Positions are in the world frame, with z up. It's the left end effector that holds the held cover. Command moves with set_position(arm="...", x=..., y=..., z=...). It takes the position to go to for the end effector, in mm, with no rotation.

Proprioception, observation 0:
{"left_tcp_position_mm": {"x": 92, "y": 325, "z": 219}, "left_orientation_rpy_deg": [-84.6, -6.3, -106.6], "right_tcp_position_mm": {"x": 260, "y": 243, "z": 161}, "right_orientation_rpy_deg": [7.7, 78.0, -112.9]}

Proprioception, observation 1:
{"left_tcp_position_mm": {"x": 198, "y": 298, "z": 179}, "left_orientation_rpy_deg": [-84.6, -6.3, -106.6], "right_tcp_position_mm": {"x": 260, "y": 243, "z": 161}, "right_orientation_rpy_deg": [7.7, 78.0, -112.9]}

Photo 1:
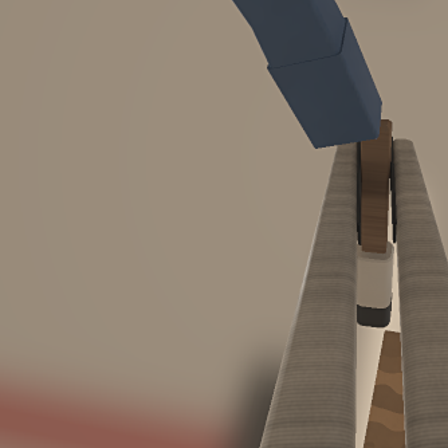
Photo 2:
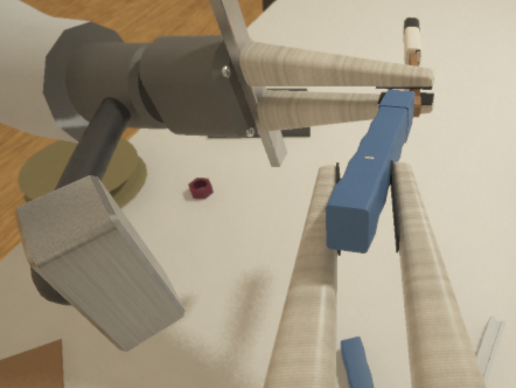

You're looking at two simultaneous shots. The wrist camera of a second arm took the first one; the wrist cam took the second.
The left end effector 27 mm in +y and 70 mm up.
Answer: set_position(arm="left", x=198, y=325, z=249)
